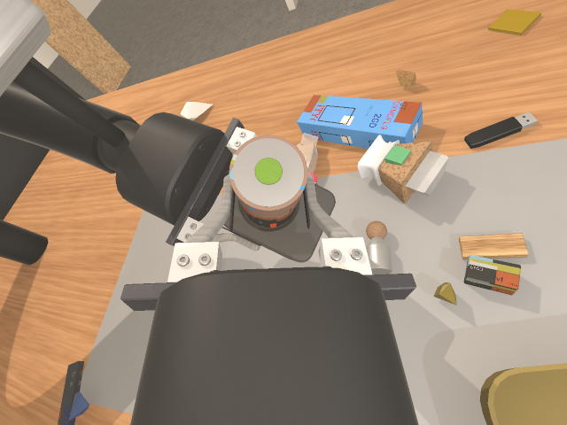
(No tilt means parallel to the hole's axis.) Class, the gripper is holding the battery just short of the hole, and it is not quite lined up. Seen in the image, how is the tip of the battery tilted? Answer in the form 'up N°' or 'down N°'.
down 2°
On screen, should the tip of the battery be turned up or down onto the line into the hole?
up
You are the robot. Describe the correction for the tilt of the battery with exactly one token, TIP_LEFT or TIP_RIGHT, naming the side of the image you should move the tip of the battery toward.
TIP_LEFT
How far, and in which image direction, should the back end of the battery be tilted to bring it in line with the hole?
2° to the right
